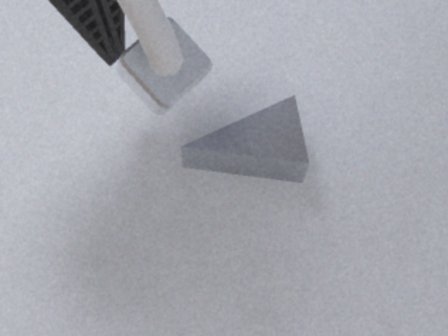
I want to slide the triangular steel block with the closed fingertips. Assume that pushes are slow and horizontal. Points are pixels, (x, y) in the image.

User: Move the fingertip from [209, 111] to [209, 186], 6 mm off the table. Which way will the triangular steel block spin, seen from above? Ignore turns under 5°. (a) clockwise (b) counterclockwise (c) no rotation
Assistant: b
